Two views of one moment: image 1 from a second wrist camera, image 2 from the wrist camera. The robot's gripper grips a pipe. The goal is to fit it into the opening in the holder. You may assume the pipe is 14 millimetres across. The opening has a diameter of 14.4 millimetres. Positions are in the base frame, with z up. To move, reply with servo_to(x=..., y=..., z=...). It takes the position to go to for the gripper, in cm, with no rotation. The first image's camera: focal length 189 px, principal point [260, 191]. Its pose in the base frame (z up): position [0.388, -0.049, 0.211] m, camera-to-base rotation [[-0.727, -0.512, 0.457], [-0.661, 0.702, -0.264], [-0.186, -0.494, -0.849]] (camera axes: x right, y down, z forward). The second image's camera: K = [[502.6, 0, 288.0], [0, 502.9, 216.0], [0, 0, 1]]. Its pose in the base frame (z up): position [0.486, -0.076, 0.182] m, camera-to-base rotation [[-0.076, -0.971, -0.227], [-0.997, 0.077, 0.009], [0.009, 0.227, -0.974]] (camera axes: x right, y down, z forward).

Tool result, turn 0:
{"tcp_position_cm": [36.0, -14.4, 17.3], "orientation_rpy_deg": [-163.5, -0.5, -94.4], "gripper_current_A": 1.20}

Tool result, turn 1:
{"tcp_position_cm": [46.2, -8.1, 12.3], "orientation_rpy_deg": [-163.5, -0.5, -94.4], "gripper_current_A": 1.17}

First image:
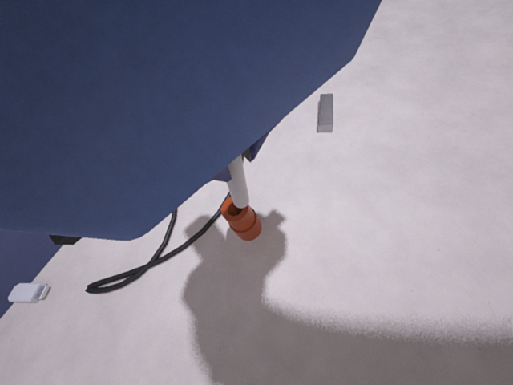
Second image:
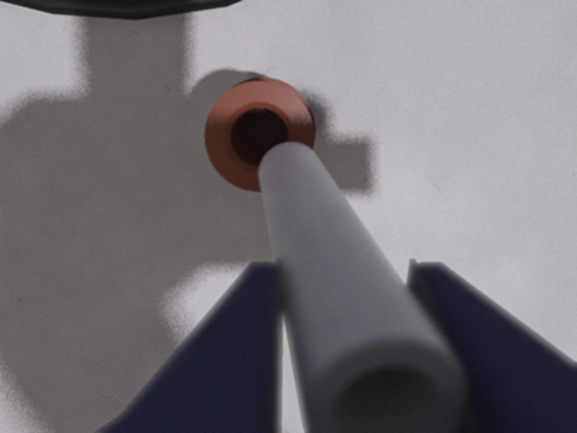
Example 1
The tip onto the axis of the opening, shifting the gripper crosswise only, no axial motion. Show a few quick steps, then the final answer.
Now at [46.2, -8.1, 12.3]
Move by [0.7, 0.7, 0.0]
x: 46.2 + 0.7 = 46.9
y: -8.1 + 0.7 = -7.4
z: 12.3 + 0.0 = 12.3
Answer: servo_to(x=46.9, y=-7.4, z=12.3)
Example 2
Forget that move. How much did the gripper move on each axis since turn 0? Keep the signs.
[10.2, 6.3, -5.0]
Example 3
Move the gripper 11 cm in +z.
servo_to(x=46.2, y=-8.1, z=23.3)
